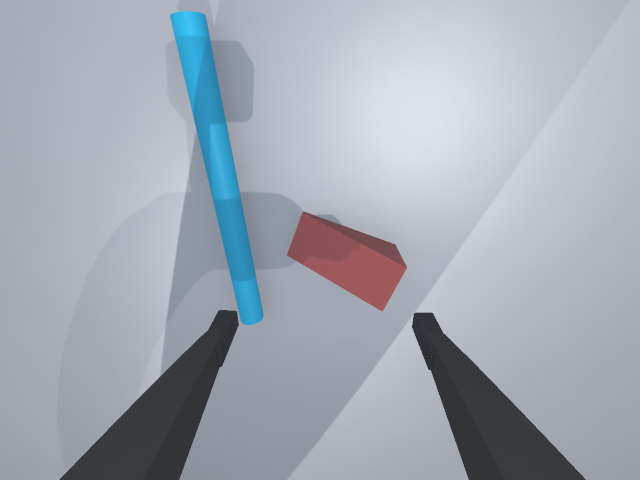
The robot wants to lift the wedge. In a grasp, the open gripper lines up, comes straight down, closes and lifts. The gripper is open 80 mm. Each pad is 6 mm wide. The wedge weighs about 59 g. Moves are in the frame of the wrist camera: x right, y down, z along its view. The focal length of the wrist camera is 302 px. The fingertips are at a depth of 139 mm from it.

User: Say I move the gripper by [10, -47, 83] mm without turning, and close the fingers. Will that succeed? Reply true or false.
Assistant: false

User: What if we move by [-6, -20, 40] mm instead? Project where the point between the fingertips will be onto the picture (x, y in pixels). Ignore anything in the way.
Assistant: [313, 267]

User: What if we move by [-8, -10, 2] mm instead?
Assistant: [306, 297]

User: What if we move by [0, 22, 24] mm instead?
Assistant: [324, 347]

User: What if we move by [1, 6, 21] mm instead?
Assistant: [325, 320]

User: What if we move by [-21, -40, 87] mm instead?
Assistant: [294, 235]

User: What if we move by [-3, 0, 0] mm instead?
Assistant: [318, 319]
